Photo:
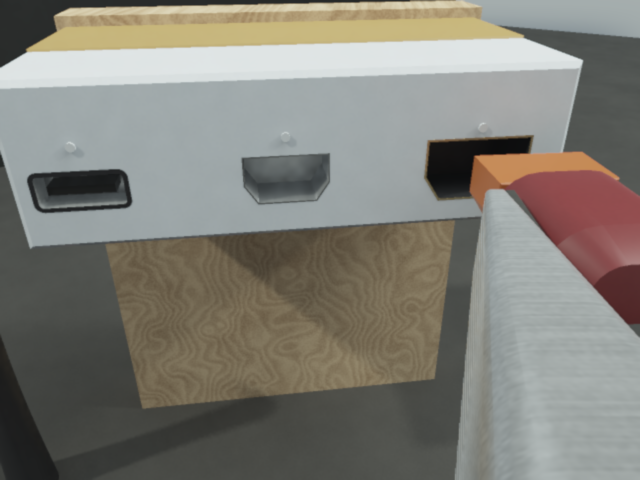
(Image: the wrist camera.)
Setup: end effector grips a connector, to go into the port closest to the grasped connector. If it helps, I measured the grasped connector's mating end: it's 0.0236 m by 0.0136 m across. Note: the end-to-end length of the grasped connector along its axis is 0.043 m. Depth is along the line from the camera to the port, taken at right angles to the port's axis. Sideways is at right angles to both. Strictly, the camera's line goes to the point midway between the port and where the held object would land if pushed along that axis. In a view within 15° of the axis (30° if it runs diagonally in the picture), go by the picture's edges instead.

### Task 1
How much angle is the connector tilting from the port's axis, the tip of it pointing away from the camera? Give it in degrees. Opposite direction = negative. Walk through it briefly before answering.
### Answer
If it were straight, the connector would be seen about 36° from end-on
It's seen about 34° from end-on
Its tail end leans 36 - 34 = 2° towards the camera, so its tip points away from the camera
=> 2
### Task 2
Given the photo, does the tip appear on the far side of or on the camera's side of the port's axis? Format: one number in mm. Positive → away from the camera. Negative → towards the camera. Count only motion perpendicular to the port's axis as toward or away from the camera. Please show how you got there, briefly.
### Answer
Tip at (522, 183), port at (476, 168)
Gap along the axis ≈ 9.7 mm
Pushed straight in, it lands at (503, 166)
Its miss has a component of 17.7 px away from the camera
Scale that way ≈ 3.63 px/mm
Offset = 17.7 / 3.63 = 4.9 mm
=> 4.9
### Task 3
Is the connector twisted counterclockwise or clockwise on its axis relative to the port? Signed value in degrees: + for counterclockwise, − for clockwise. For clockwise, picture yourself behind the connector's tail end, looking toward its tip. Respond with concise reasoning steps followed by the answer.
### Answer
Across its tip, its midline runs from (517, 210) to (528, 153)
Matched to the port, that would run from (517, 210) to (528, 153)
So it's rolled about 0°
=> 0
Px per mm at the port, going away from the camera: 3.7
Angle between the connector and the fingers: 6°
